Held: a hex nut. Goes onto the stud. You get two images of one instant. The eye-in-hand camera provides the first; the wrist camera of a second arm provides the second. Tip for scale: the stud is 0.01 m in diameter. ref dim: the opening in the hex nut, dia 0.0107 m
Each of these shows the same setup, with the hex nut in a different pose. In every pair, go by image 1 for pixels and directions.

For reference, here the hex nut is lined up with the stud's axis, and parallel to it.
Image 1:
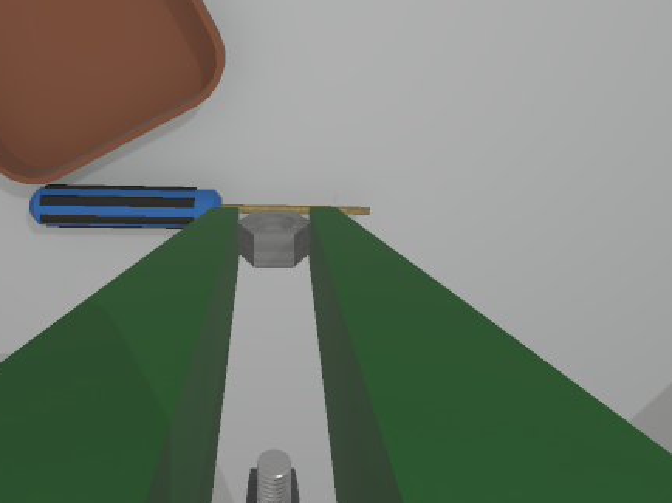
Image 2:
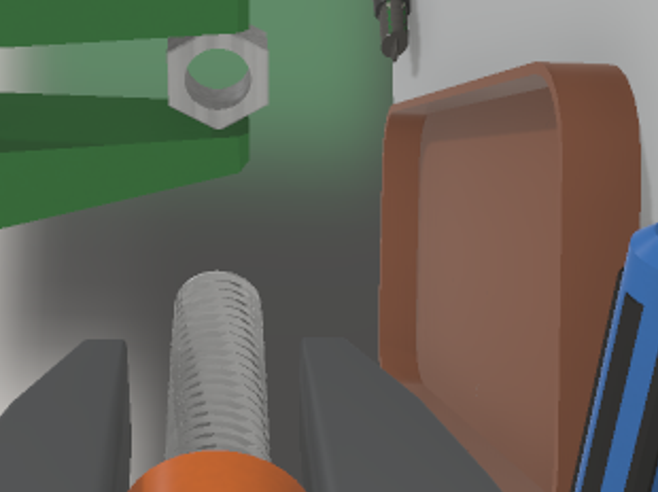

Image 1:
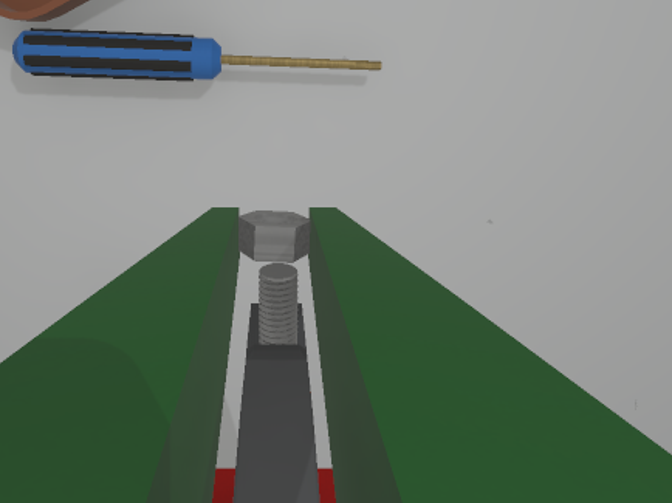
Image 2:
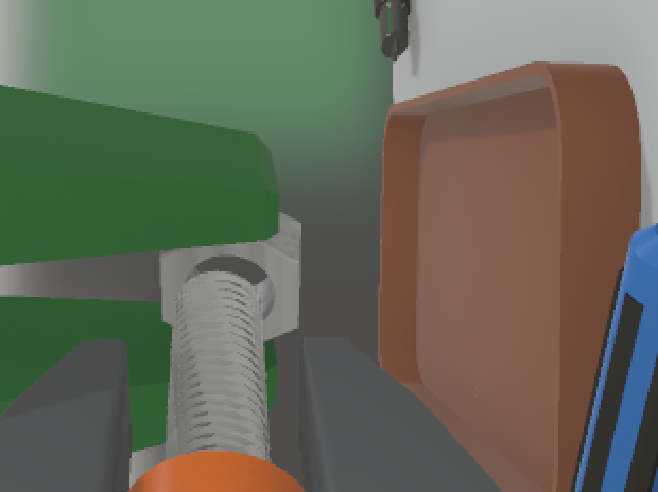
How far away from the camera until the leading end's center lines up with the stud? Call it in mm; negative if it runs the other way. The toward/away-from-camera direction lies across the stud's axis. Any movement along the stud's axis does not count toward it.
-1.3
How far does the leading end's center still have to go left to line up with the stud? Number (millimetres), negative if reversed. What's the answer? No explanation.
-1.2
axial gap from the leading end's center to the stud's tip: 4.4 mm

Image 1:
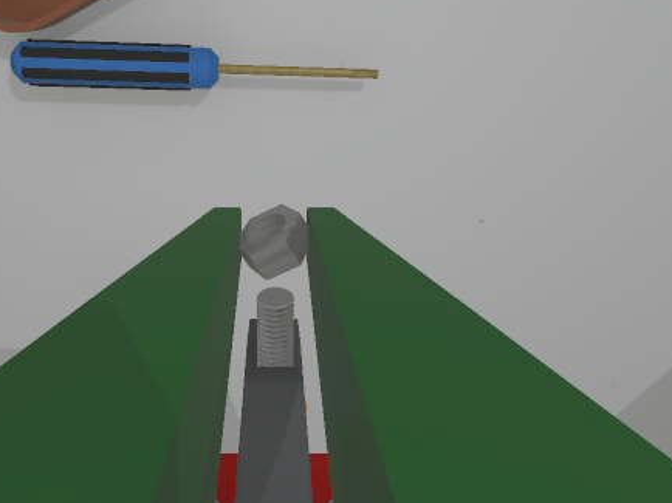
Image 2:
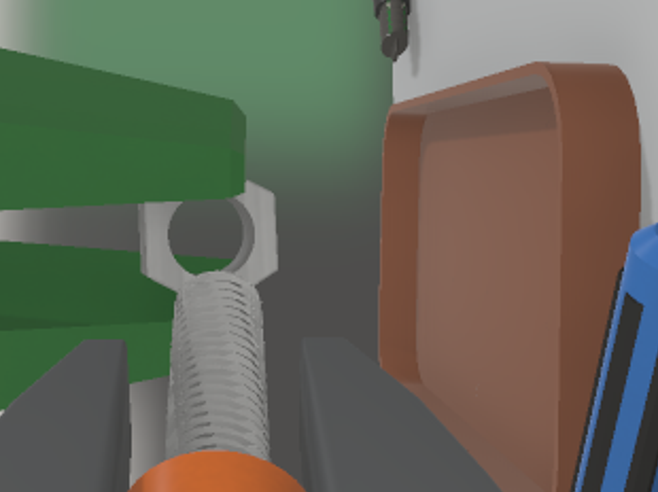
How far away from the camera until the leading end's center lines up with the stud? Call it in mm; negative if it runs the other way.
0.7
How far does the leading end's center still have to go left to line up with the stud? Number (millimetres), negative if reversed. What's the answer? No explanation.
1.7
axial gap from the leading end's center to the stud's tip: 12.8 mm

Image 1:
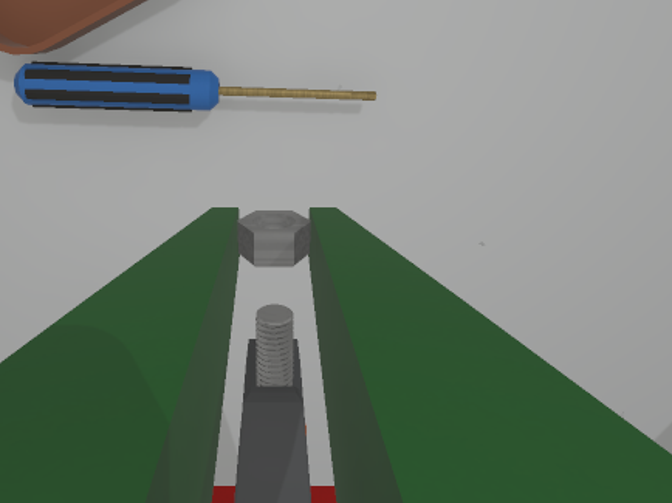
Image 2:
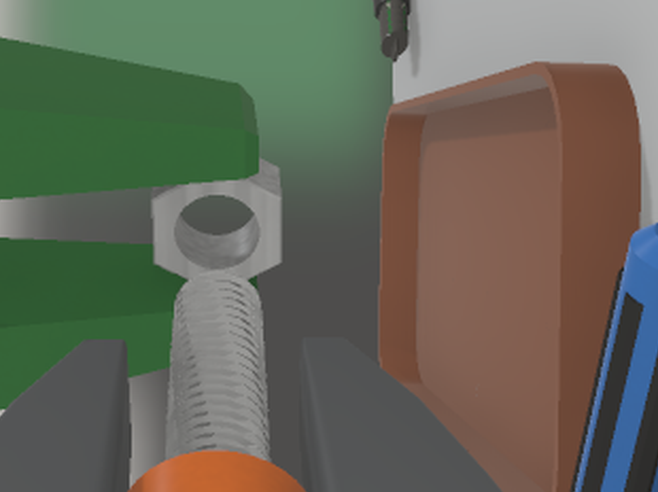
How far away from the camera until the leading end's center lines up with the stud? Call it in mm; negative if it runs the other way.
0.1
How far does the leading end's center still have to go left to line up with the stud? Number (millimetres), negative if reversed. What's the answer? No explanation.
-0.2
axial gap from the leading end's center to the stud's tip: 16.6 mm

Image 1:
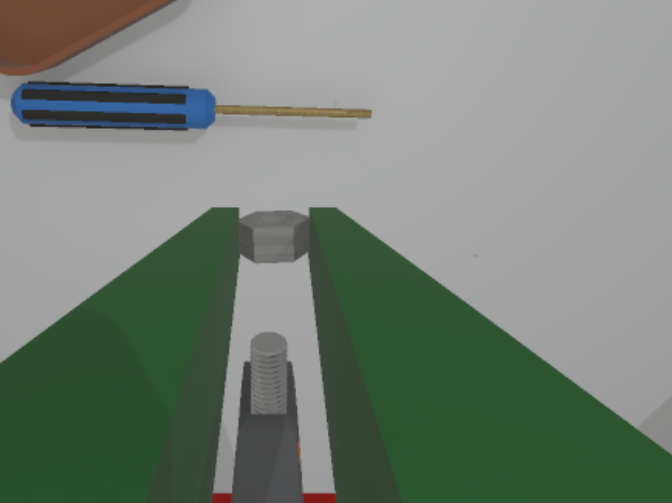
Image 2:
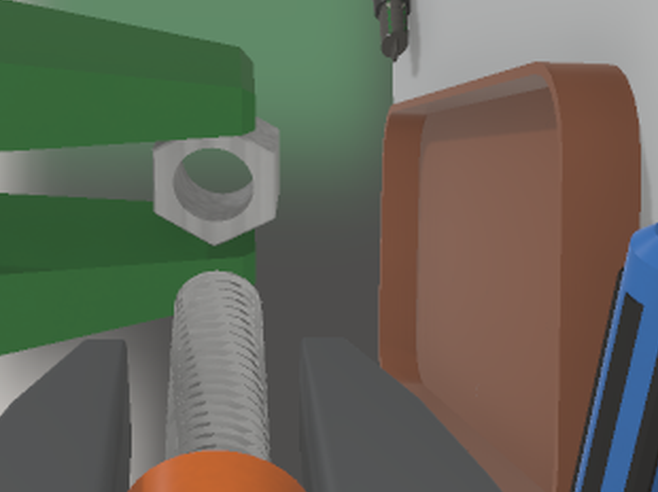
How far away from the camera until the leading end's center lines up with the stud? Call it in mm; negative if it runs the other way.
0.5
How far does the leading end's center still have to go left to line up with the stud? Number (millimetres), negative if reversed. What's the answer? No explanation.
1.5
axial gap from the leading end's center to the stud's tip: 26.1 mm

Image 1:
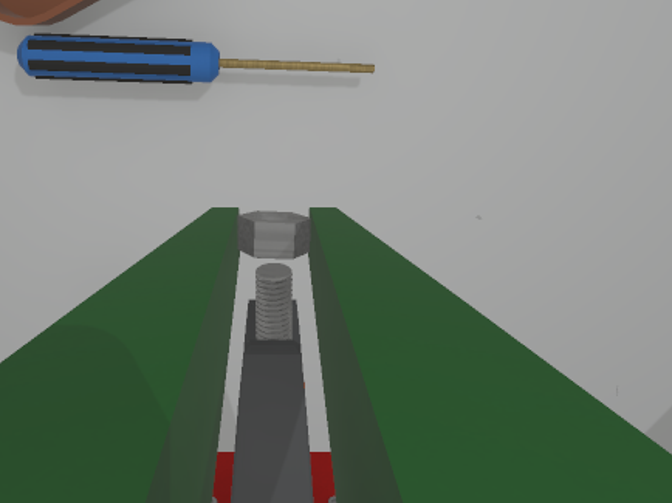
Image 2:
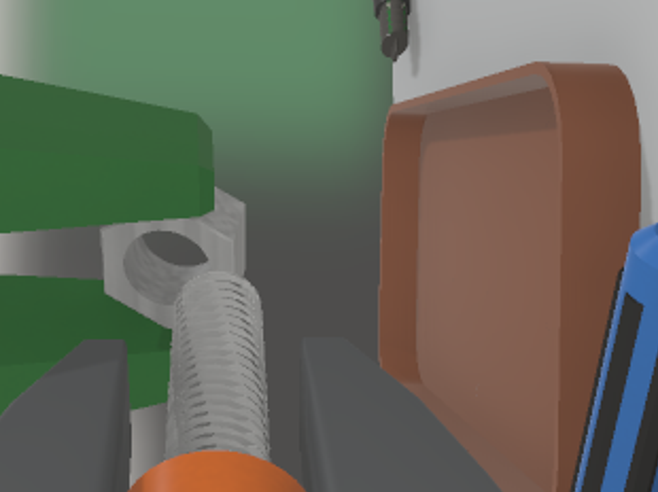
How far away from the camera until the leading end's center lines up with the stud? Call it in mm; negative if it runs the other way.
6.0
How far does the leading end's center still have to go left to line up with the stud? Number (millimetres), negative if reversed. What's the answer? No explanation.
-0.1
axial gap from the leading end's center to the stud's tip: 8.2 mm
